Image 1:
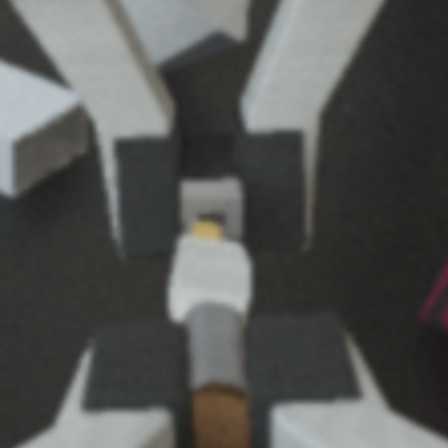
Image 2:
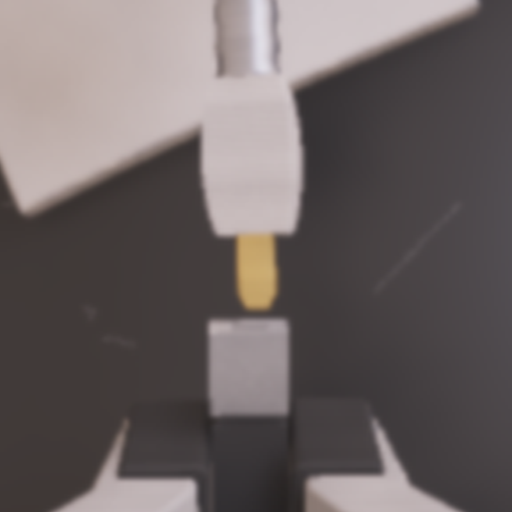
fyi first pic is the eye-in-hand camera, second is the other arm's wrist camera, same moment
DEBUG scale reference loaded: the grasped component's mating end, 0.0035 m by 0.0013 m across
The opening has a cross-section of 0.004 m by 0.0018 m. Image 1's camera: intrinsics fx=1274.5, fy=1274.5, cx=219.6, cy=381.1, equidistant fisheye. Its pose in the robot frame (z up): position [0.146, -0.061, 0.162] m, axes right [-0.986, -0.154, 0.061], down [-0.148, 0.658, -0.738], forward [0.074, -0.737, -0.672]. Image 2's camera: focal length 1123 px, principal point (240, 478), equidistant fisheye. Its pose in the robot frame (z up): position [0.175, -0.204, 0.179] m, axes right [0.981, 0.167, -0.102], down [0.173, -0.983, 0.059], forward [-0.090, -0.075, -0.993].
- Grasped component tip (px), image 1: (204, 224)
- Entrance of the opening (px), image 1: (212, 219)
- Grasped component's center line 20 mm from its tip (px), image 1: (211, 307)
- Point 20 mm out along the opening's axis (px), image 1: (214, 272)
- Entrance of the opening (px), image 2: (248, 326)
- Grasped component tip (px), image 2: (258, 307)
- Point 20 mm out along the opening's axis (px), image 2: (245, 127)
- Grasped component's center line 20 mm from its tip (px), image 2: (250, 109)
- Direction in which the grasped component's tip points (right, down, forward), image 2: [0.04, 0.98, 0.17]
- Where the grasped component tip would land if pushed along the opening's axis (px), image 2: (258, 326)
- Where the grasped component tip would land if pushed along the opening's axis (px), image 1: (204, 220)

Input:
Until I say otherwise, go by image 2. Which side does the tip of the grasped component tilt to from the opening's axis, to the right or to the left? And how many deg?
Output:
Right, 1°

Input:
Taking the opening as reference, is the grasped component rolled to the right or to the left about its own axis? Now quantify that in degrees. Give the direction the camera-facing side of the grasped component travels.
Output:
Can't tell exactly from this view: somewhere between 39° left and 2° left. I'd look again from closer, or from another side.

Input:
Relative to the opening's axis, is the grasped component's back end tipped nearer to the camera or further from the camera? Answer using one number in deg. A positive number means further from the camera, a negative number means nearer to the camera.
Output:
11

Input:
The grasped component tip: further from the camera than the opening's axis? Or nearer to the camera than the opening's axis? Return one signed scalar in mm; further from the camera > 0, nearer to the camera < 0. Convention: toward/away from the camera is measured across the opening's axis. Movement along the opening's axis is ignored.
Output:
0.1

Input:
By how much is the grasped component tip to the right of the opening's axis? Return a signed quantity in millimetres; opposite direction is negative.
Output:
1.0

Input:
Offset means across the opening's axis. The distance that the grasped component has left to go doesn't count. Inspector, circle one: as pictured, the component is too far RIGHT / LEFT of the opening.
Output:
Right
